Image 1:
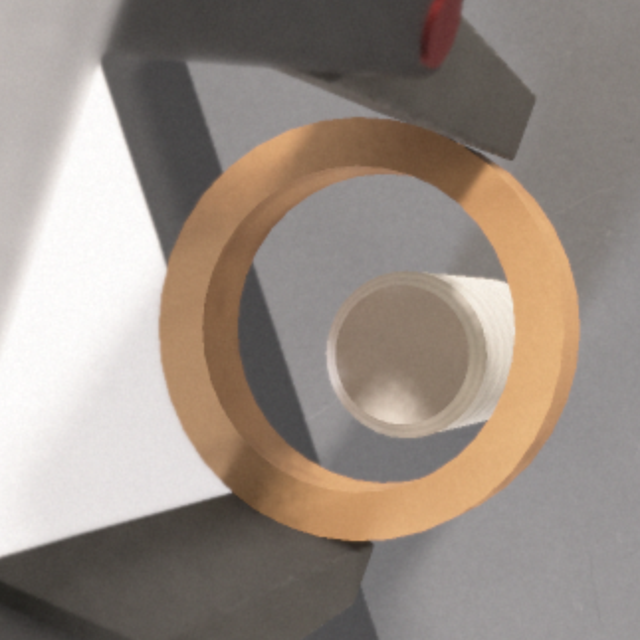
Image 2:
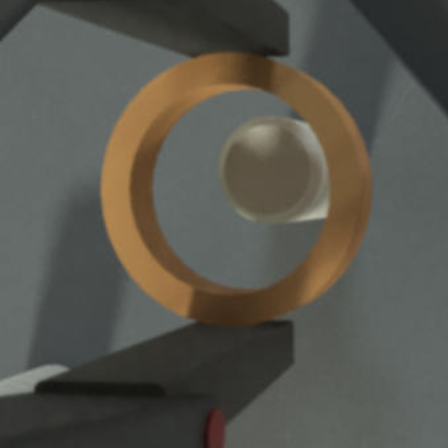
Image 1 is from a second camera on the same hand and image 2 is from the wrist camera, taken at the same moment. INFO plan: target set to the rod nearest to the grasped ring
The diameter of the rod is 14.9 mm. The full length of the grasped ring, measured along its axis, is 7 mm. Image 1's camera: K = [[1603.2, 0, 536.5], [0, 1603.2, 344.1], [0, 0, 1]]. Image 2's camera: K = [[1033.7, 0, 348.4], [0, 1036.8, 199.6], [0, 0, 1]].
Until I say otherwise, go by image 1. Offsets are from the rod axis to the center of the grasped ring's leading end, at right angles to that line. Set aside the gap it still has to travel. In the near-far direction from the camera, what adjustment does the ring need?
Move it farther from the camera.
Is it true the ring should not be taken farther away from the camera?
No
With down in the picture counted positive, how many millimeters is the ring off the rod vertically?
-2 mm
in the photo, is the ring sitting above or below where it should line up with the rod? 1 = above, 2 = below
1
